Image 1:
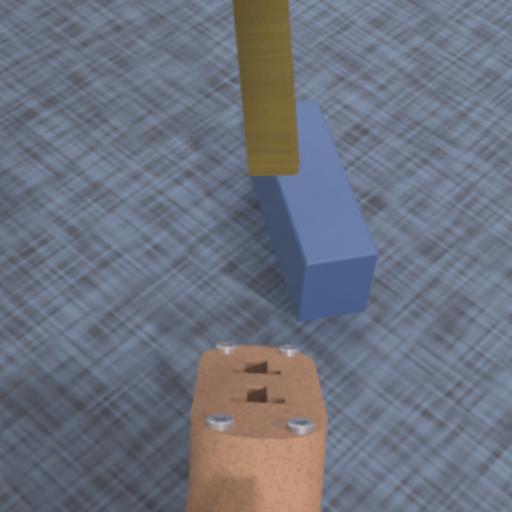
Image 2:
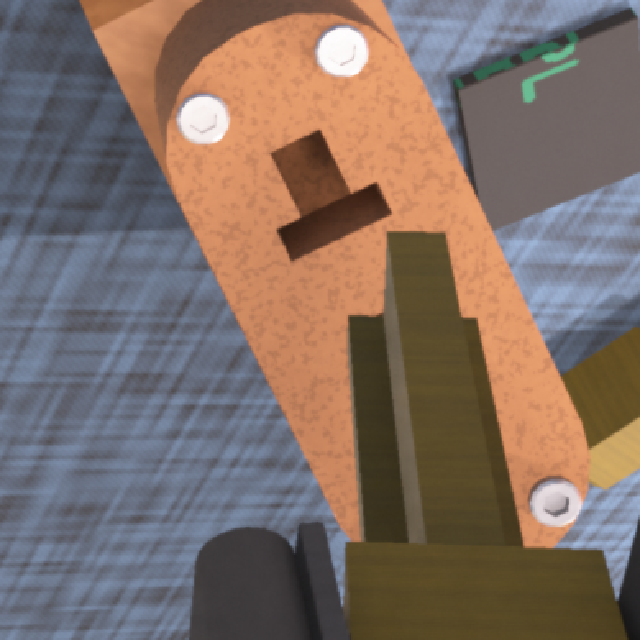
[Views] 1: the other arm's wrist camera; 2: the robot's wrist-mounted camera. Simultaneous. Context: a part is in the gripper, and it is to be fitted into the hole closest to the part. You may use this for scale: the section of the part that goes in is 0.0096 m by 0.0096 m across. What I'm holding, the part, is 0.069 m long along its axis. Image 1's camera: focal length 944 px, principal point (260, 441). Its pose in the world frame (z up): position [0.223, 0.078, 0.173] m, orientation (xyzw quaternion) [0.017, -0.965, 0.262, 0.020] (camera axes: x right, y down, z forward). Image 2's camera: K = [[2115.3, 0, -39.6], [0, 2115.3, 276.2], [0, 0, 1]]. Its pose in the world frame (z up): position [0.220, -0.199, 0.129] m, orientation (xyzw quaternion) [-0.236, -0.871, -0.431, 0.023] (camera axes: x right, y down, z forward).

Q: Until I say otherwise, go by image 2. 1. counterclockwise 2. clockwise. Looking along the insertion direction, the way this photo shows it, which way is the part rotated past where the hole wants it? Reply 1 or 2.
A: 2
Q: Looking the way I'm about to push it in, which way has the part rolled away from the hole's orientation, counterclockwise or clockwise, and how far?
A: Clockwise, 25.6°.
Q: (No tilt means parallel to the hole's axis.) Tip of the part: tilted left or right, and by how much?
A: Right by 4.6°
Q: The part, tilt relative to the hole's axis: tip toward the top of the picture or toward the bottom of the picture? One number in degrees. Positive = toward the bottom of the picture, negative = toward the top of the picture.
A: -9.0
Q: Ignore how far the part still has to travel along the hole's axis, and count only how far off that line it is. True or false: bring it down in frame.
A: True
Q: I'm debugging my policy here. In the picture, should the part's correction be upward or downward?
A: Downward
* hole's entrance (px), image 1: (256, 366)
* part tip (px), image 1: (280, 170)
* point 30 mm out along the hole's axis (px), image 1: (263, 224)
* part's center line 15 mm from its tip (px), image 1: (274, 90)
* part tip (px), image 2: (413, 290)
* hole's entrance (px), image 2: (318, 189)
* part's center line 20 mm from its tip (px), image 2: (431, 411)
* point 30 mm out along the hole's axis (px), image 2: (359, 269)
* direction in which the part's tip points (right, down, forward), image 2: [0.13, -0.40, 0.91]
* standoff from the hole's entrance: 40.8 mm
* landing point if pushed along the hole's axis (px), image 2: (347, 177)
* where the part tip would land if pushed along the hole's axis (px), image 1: (269, 367)
